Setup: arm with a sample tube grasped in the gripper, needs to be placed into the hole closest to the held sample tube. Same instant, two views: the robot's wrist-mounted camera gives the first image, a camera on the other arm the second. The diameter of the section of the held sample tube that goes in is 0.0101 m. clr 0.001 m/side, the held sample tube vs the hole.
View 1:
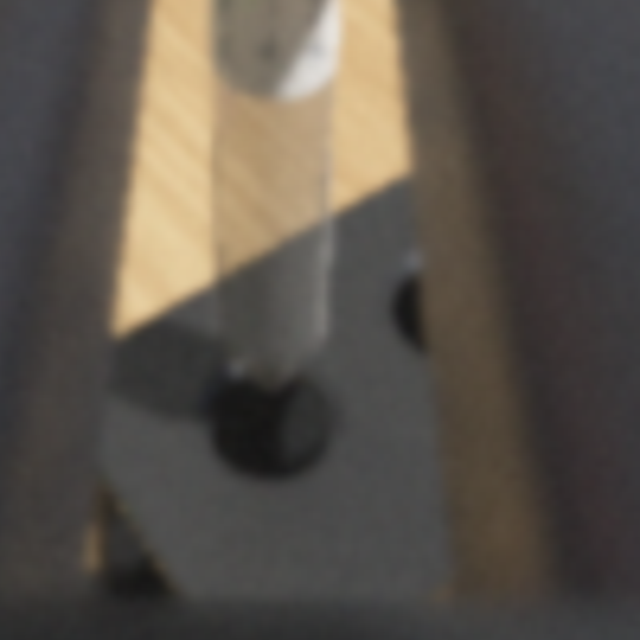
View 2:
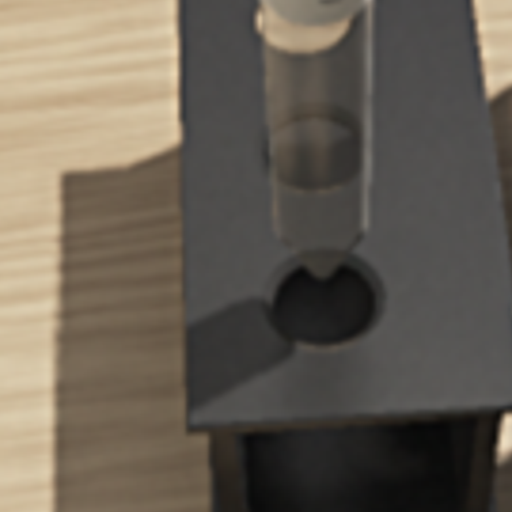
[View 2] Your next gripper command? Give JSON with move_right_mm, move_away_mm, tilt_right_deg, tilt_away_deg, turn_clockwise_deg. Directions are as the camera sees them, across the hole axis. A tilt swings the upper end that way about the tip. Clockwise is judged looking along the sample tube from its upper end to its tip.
{"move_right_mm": 0.1, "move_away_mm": 0.0, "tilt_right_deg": 0, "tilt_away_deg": 0, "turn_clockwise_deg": 0}
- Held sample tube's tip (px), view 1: (269,378)
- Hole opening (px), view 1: (269,416)
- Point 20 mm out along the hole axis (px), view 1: (270,286)
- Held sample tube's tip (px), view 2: (322,268)
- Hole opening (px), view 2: (323,298)
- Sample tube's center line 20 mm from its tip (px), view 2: (319,155)
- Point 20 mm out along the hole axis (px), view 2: (320,191)
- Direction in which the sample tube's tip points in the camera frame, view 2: [0.06, 0.48, 0.88]
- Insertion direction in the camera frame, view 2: [0.07, 0.48, 0.88]
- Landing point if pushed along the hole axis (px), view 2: (323,298)
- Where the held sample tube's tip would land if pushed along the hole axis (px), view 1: (269,415)
